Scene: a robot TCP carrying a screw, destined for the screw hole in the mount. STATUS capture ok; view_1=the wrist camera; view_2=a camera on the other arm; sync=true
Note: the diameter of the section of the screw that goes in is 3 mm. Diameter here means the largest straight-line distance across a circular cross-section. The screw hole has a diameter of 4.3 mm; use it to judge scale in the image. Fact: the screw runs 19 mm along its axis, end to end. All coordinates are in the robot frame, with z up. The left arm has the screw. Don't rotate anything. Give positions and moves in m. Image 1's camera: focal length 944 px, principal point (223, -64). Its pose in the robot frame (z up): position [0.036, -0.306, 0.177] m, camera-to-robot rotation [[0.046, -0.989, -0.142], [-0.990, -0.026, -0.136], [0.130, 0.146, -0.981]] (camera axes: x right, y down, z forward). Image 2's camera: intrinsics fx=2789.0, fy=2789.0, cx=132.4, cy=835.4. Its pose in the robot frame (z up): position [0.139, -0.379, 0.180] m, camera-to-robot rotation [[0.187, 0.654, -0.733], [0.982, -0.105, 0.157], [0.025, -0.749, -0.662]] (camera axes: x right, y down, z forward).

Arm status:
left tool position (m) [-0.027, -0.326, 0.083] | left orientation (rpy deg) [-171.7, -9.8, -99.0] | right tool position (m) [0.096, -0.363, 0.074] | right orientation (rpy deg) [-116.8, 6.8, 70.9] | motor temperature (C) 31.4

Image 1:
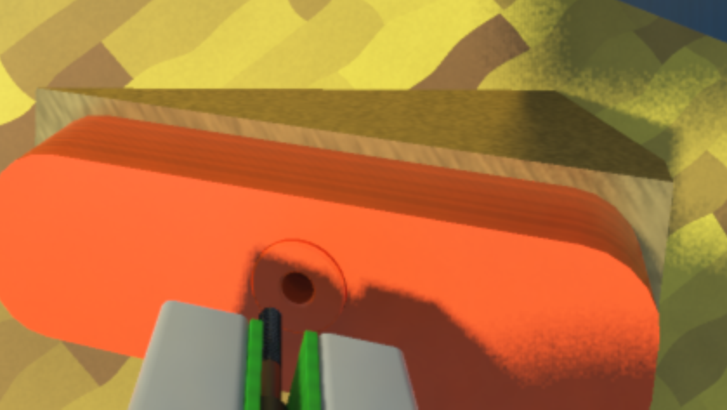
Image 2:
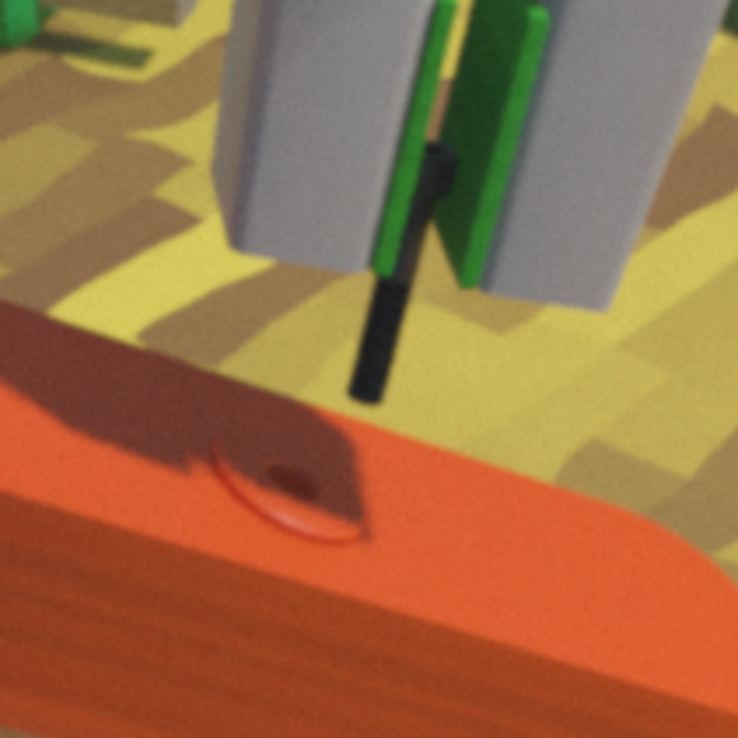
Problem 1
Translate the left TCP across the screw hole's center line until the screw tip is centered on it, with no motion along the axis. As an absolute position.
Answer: [-0.027, -0.327, 0.084]
